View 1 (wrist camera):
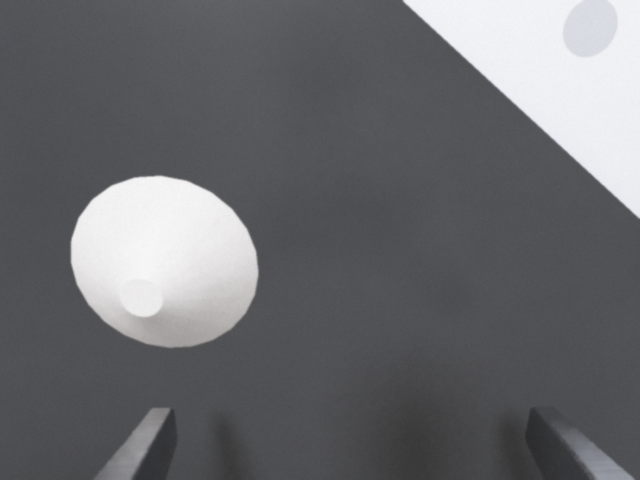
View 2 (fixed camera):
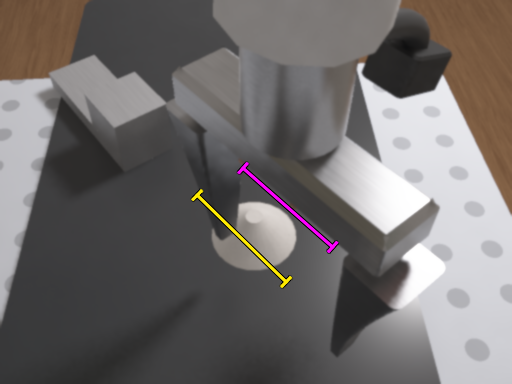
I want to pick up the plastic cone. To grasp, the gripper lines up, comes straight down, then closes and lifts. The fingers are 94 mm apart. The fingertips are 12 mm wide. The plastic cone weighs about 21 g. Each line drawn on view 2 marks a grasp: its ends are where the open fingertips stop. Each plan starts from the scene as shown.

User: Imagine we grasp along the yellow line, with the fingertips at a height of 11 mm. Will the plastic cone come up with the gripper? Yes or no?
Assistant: No

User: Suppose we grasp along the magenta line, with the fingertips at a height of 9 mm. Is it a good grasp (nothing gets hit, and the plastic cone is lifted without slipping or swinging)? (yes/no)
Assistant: no
